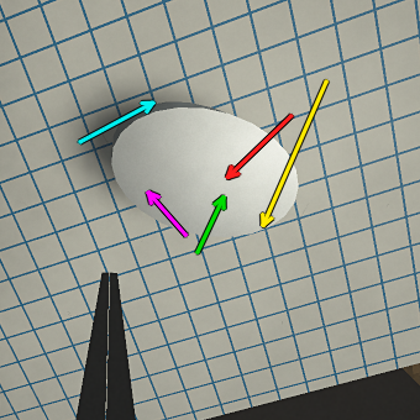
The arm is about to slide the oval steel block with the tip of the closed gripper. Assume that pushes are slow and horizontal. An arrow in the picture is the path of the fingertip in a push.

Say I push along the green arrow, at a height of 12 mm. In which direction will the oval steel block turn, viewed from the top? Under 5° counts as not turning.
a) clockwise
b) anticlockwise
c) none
b
